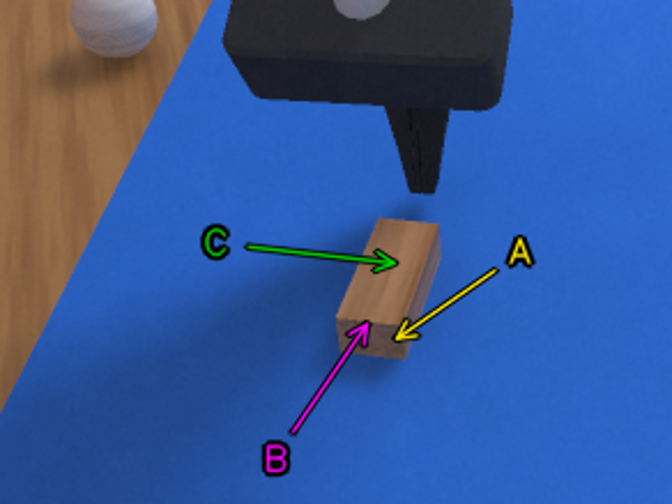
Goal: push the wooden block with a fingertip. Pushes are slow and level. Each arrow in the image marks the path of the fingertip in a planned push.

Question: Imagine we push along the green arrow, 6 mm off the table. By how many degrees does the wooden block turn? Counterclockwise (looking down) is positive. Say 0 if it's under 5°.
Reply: -26
